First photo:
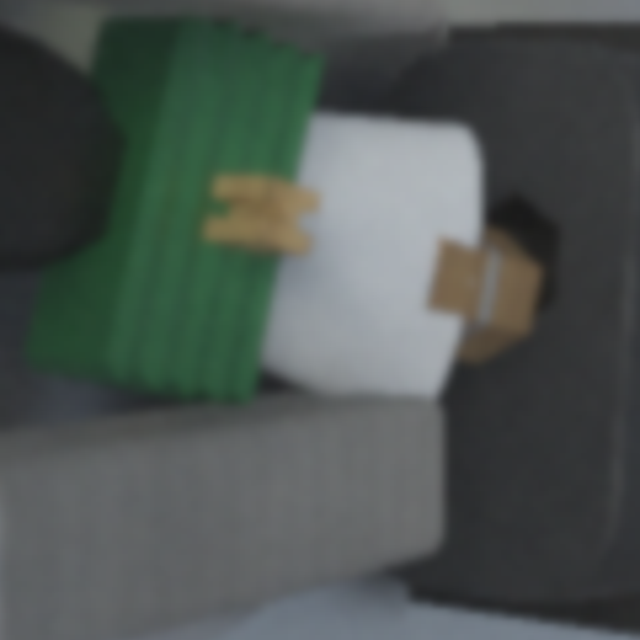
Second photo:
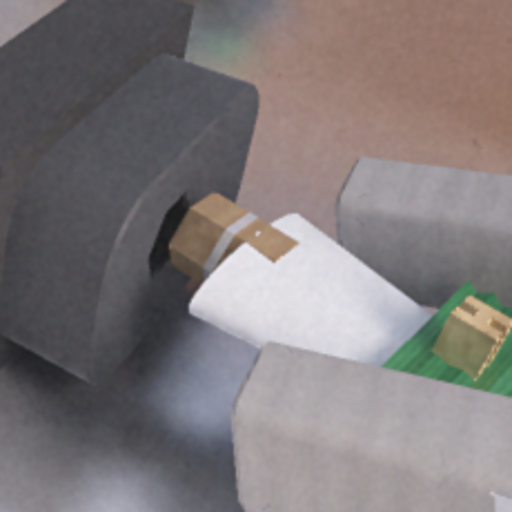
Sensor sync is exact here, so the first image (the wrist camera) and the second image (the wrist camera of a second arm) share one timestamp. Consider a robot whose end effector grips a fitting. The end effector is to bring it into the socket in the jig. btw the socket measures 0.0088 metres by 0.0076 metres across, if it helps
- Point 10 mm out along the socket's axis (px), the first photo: (400, 252)

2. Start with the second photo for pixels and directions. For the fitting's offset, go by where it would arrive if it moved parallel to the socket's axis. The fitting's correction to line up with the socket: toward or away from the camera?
Toward

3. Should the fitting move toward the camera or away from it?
toward
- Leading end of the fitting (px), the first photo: (495, 298)
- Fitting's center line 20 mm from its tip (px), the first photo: (249, 228)
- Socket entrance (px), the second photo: (168, 235)
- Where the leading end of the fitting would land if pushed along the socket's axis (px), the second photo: (179, 222)

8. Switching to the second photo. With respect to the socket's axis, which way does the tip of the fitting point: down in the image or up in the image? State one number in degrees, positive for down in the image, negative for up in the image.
-9

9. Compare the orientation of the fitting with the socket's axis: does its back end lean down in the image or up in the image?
Down
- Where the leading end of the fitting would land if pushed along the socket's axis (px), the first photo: (507, 299)
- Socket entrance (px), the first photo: (508, 261)
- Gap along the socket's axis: 1 mm

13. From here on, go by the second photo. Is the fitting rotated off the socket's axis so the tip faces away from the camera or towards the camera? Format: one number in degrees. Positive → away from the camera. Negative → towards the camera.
+5

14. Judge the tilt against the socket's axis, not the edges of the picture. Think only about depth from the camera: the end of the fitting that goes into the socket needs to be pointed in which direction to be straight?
Toward the camera
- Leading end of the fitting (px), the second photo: (191, 227)
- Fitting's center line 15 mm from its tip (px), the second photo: (340, 321)
